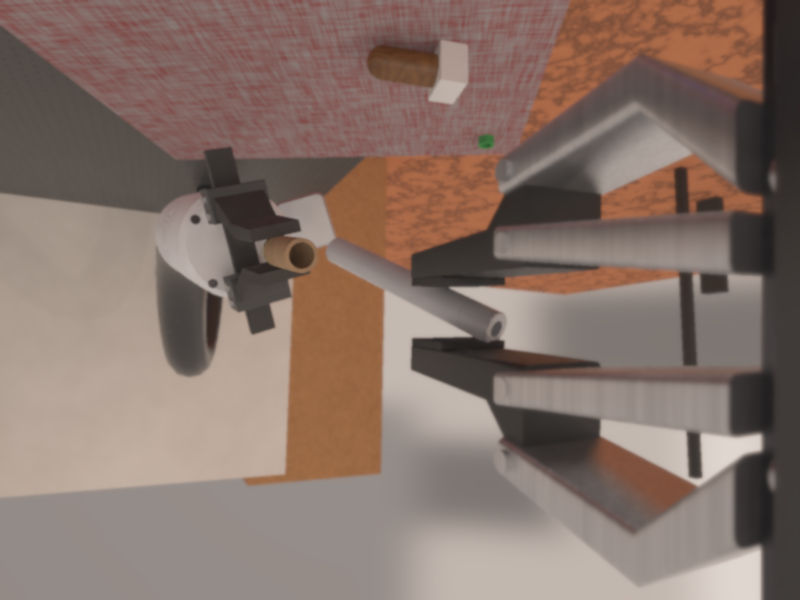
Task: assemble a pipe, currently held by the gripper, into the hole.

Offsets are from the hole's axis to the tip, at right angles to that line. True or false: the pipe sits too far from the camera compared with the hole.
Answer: True
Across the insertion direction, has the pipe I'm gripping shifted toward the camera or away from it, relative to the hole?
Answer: It has shifted away from the camera.
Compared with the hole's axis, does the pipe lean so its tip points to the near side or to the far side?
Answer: near side
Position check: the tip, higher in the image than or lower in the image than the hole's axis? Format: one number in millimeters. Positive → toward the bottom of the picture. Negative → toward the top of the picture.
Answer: -4.4
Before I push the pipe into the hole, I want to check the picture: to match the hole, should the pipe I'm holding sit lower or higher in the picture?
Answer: lower
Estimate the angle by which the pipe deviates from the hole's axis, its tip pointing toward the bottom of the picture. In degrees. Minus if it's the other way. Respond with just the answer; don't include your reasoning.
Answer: -11.0
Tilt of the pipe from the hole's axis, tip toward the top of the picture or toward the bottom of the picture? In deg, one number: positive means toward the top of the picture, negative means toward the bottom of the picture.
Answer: 11.0
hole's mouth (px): x=301, y=255
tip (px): x=336, y=250
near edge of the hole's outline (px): x=289, y=253
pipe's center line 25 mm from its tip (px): x=378, y=270
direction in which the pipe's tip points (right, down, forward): [-0.66, -0.36, 0.66]
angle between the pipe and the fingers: 29.8°
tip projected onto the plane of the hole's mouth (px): x=325, y=248
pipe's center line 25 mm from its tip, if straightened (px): x=367, y=254
